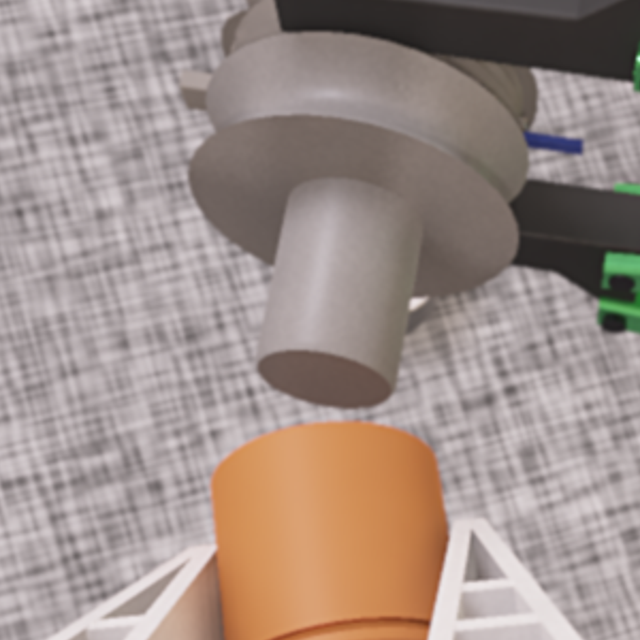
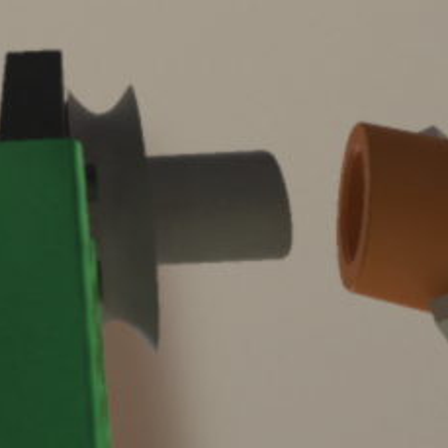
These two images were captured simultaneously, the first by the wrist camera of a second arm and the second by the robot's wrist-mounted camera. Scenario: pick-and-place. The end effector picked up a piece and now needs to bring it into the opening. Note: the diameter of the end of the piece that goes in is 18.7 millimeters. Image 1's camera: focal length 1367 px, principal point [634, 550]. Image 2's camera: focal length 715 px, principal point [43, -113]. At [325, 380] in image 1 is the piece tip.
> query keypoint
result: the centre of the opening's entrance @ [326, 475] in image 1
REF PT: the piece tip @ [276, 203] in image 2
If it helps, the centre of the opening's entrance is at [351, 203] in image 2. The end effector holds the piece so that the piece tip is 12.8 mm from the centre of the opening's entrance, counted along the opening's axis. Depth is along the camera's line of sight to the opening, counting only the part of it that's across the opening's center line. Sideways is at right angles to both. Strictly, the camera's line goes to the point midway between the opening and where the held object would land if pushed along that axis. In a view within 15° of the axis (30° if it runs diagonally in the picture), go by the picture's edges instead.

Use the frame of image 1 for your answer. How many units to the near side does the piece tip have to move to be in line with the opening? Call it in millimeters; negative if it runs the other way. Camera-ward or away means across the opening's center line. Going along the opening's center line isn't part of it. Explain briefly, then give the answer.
Image 1: tip at [325, 380], opening at [326, 475]
Image 2: tip at [276, 203], opening at [351, 203]
Let g be the gap along the axis, d the offset away from image 1's camera, and s the offset to the right in image 1
s ≈ 1.5 mm
In image 1 it looks 12.6 mm out along the axis: 0.89 g - 0.46 d = 12.6
In image 2 it looks 3.0 mm across the axis (down is positive): -0.81 d + 0.59 s = 3.0
Solving: g = 12.8 mm, d = -2.6 mm
Final answer: -2.6
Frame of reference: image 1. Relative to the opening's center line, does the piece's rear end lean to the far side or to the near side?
near side
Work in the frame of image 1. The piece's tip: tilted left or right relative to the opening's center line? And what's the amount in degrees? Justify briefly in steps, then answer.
Tip at [325, 380]
50 mm back along its center line: [384, 69]
If it were straight, that would be at [286, 90]
The difference has a component of 98.1 px right
At about 6.96 px/mm, that's 98.1 / 6.96 = 14.1 mm
Its rear end leans asin(14.1 / 50) = 16° that way, so its tip points left
Final answer: 16° left
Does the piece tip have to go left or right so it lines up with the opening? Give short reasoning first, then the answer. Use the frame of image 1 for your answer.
Tip at [325, 380], opening at [326, 475]
Gap along the axis ≈ 12.8 mm
Pushed straight in, it lands at [336, 465]
Its miss has a component of 11.4 px right
Scale that way ≈ 7.83 px/mm
Offset = 11.4 / 7.83 = 1.5 mm
Final answer: left
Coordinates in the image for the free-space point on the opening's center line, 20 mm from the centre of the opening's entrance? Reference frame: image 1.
[309, 347]
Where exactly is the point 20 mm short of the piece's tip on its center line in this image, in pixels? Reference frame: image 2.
[168, 208]
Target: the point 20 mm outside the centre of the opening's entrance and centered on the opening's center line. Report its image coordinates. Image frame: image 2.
[239, 177]
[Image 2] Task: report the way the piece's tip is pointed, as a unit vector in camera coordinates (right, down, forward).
[1.00, -0.06, -0.02]
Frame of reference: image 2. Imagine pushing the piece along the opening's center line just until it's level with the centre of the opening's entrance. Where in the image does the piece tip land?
[350, 220]
